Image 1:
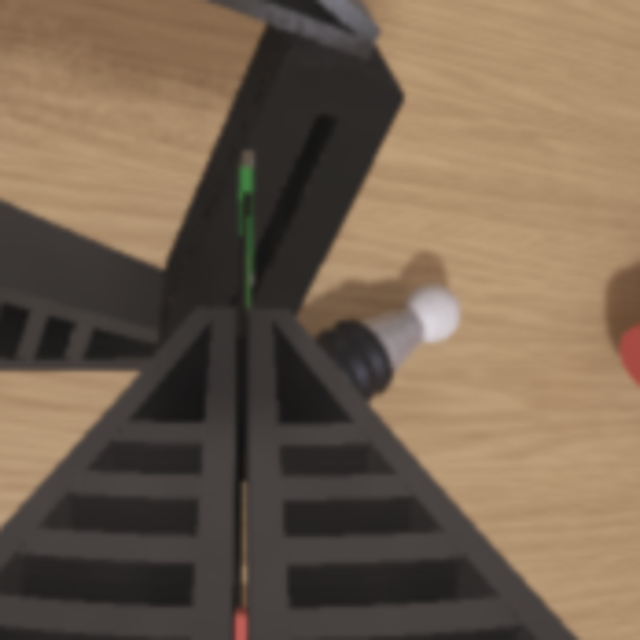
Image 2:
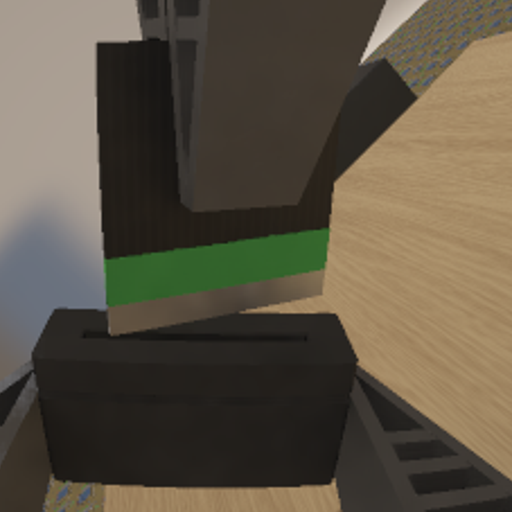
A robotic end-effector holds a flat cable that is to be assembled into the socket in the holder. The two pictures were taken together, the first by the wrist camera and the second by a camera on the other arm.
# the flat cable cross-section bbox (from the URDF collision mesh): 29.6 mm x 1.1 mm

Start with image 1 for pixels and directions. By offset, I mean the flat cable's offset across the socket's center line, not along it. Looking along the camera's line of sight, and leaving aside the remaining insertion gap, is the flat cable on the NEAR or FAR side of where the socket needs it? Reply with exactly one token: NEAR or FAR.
FAR
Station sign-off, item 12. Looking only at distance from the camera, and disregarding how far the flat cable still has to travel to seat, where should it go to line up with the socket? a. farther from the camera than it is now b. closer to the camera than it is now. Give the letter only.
b
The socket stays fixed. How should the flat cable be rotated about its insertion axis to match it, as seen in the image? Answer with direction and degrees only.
clockwise 21 degrees
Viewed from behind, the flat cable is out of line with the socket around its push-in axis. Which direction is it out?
Counterclockwise
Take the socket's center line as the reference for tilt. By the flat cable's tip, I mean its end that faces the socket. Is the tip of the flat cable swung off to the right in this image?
Yes.
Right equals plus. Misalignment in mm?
-3 mm
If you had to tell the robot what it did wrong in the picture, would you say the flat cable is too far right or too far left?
I'd say it's too far left.
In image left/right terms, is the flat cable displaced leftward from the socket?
Yes
